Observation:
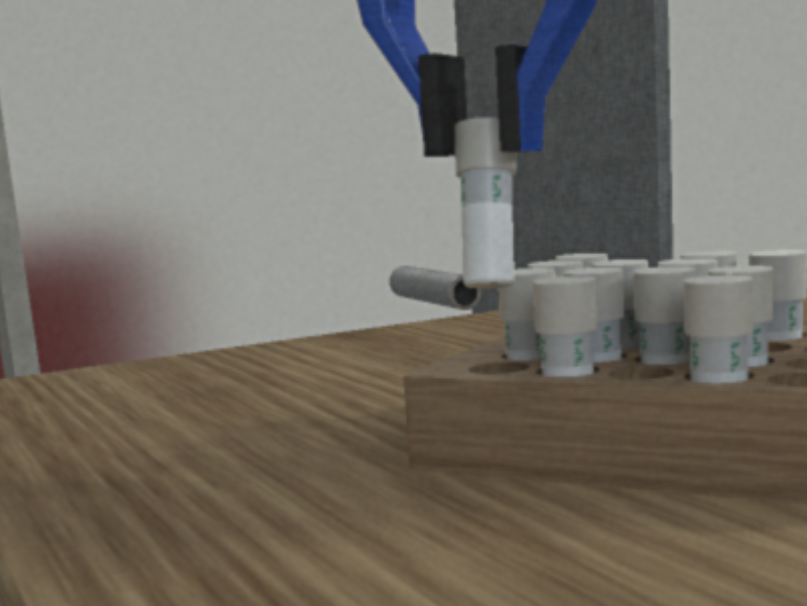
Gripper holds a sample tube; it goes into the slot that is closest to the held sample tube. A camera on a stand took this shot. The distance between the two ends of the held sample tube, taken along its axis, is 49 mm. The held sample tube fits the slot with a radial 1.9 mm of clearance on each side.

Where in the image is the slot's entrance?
(498, 368)
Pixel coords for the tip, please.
(488, 285)
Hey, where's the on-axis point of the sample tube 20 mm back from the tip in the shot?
(487, 220)
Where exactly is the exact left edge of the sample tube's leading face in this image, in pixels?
(466, 286)
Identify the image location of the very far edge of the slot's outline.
(498, 362)
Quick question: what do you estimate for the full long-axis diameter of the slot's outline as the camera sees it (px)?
62
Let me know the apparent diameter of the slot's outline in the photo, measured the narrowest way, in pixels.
11
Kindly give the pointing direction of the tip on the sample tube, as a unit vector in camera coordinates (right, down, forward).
[0.02, 1.00, -0.02]
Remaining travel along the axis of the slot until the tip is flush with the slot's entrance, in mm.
26.4 mm
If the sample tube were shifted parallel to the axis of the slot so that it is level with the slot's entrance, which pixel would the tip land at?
(493, 370)
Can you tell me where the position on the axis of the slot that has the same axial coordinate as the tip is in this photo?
(494, 283)
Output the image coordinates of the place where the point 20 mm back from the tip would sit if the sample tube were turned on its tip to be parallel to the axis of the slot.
(485, 219)
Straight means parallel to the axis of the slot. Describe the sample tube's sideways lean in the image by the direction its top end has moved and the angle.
Right, 2°
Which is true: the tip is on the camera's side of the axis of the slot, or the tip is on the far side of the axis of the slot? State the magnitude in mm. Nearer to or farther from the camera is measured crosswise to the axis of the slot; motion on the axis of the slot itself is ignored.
Hard to tell from this view: probably between 13.0 mm to the camera's side and 1.0 mm to the far side. A closer look or another angle would help.
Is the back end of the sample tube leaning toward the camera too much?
No
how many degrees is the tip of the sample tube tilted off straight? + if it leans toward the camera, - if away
+14°
